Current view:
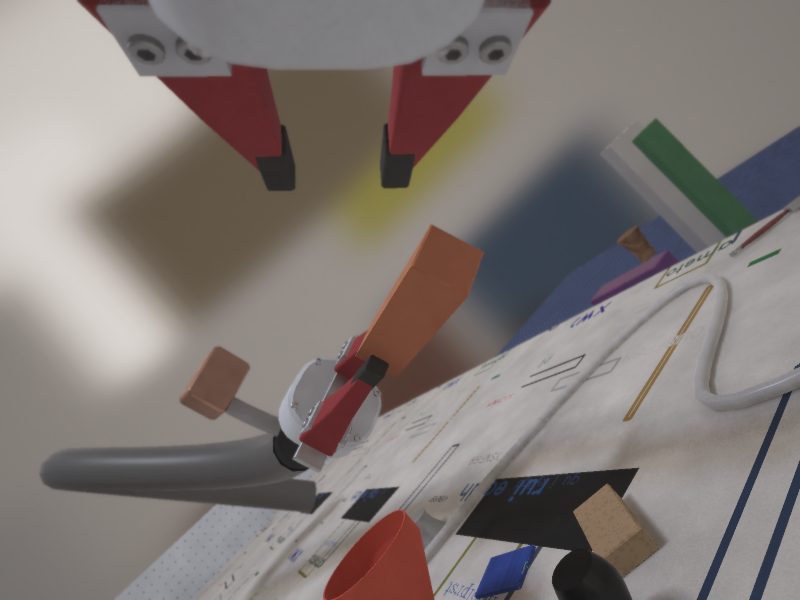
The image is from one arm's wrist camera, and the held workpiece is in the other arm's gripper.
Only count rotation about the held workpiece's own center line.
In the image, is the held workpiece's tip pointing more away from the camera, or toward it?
Toward
